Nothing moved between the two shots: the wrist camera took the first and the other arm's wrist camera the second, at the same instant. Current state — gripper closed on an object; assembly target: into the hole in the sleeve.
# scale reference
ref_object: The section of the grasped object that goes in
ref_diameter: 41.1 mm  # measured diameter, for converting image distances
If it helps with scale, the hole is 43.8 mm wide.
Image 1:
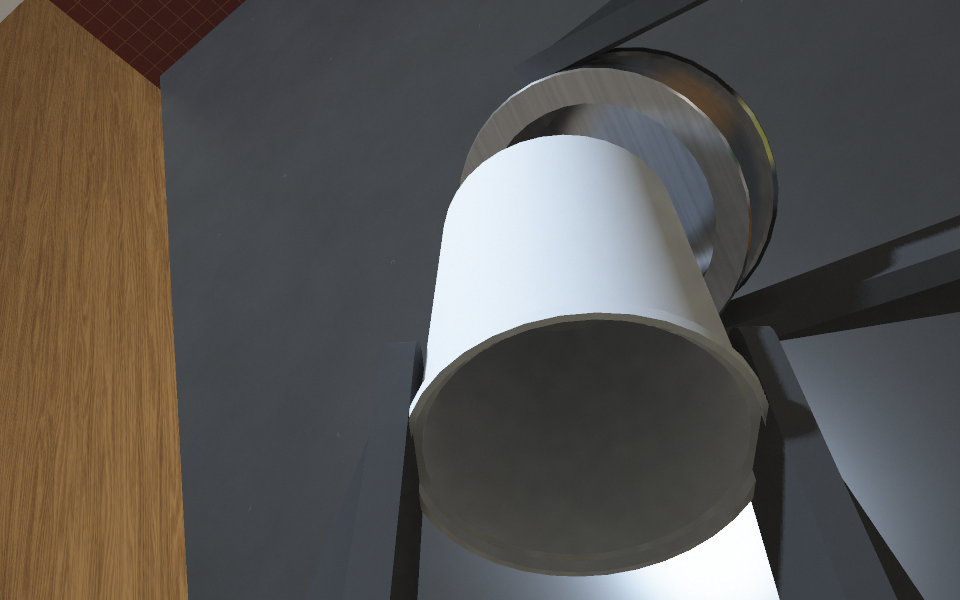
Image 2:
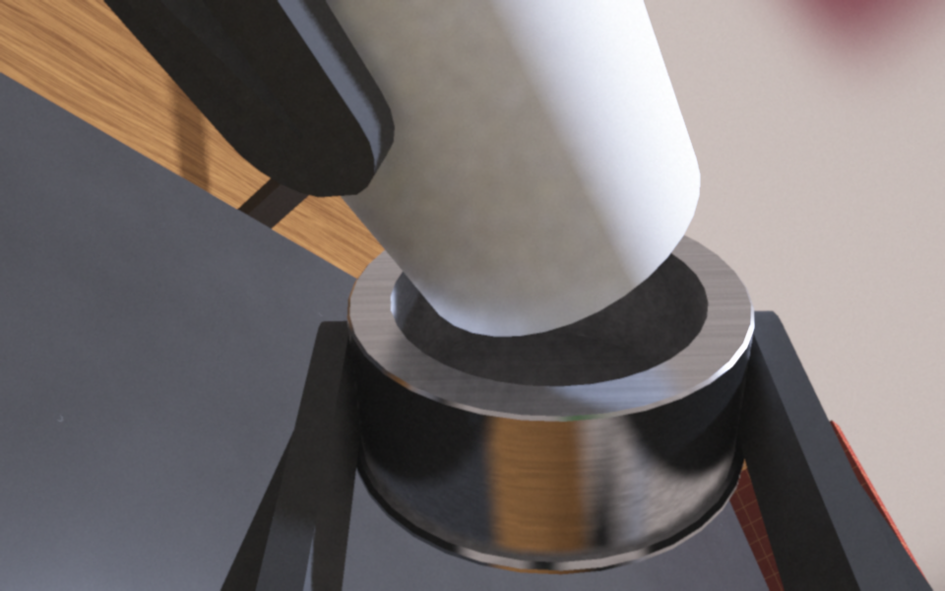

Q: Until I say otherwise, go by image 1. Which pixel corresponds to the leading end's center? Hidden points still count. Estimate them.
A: [559, 240]

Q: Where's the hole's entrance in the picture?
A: [595, 223]

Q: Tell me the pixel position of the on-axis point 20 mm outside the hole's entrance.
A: [559, 253]

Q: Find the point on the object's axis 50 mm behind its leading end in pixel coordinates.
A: [584, 442]

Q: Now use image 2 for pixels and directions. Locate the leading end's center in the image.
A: [552, 217]

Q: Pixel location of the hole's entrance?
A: [547, 292]

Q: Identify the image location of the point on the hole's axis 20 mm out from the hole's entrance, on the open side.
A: [549, 158]

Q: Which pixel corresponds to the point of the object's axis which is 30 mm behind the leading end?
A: [452, 41]

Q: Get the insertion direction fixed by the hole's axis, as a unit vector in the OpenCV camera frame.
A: [0.03, 0.86, 0.52]

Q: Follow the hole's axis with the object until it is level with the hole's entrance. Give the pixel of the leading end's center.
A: [551, 279]

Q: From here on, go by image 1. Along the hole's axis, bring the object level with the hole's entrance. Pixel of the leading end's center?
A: [576, 226]

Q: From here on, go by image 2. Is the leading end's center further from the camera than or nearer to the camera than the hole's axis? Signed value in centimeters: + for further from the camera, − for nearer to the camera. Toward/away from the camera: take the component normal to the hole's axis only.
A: 0.36

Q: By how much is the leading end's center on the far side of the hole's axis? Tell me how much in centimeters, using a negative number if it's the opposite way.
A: 0.36

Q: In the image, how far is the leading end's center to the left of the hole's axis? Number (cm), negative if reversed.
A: -0.05

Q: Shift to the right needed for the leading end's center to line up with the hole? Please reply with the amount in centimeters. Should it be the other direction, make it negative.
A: -0.05

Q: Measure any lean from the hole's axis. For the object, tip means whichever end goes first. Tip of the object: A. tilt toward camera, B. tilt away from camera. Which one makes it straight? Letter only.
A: A

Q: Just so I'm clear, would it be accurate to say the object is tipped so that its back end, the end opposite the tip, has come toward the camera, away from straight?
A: Yes

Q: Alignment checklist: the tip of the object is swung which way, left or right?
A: right

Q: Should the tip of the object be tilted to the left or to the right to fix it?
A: The tip should be tilted to the left.

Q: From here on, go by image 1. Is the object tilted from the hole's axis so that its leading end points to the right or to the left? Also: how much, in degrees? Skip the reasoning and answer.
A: left, 23 degrees

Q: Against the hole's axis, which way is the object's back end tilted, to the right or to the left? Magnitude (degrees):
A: right, 23 degrees

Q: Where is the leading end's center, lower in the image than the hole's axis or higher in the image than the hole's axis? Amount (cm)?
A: lower, 0.10 cm

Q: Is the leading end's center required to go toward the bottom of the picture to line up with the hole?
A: no
